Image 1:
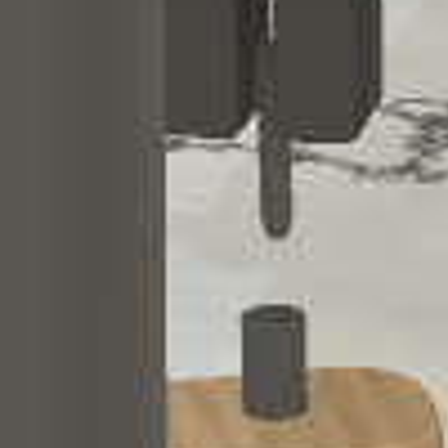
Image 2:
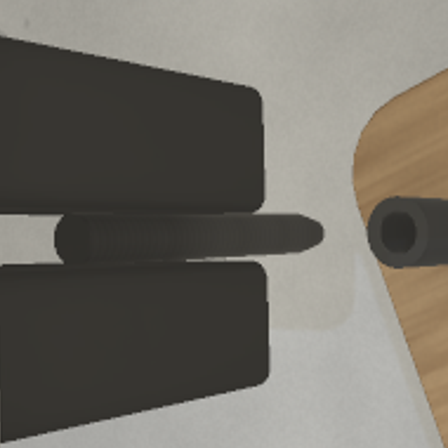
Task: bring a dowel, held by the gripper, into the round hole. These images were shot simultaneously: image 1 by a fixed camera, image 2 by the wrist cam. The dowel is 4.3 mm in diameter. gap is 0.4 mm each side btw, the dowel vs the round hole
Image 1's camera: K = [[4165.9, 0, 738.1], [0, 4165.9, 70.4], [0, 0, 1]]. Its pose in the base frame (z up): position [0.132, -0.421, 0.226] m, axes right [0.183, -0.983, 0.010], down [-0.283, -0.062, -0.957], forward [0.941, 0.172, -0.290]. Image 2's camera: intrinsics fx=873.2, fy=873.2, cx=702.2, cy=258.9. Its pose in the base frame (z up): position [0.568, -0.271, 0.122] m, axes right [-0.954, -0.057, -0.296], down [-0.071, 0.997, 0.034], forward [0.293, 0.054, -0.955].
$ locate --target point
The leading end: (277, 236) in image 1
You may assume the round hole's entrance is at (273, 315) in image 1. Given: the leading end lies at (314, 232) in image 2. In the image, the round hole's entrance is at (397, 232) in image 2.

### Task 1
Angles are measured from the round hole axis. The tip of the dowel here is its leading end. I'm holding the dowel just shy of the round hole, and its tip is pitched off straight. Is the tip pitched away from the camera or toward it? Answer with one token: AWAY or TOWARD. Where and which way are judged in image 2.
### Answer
TOWARD
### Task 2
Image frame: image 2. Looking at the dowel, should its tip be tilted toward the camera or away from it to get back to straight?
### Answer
away
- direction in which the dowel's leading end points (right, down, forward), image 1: [0.00, 0.97, 0.25]
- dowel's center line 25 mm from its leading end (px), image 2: (89, 239)
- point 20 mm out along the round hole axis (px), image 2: (269, 233)
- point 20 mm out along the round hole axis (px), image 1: (270, 172)
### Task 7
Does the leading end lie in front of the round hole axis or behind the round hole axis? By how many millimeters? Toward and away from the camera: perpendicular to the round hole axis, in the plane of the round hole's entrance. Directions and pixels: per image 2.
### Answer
behind, 3.4 mm
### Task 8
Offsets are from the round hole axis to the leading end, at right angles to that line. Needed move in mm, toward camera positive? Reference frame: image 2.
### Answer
3.4 mm
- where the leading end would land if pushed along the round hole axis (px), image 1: (279, 306)
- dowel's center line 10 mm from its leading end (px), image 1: (275, 164)
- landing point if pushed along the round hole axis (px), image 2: (373, 232)
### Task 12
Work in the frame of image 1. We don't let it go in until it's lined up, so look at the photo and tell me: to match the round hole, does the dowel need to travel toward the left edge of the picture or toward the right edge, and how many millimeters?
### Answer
Toward the left edge, 0.8 mm
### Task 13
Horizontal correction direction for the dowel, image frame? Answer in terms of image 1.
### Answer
left
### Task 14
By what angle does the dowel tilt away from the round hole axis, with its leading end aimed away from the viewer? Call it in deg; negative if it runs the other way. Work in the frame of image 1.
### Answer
-2
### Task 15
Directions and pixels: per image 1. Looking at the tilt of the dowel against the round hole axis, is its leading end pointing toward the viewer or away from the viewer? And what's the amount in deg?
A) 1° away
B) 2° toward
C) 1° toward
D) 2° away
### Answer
B
